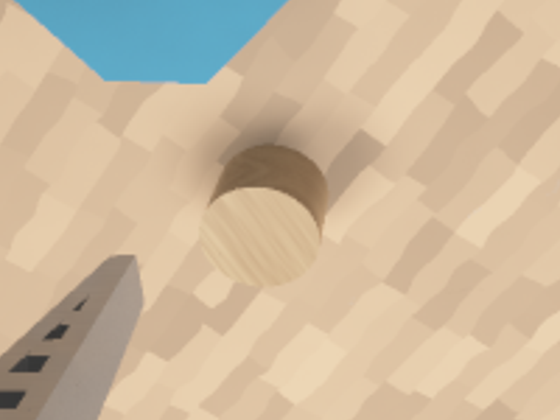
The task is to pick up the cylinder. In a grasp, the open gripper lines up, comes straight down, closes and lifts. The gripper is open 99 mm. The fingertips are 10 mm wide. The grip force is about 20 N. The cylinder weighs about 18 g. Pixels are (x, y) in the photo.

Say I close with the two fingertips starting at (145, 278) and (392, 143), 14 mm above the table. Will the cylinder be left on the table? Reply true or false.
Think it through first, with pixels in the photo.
Way in: clear.
The fingers overlap it by 13 mm from their tips.
Width at the pads: 37 mm
Once gripped, the pads press on it head-on.
Weight: about 18 g
Center of mass: (266, 214), 1 mm horizontally from the middle of where it's gripped
The pads can hold that.
Answer: false
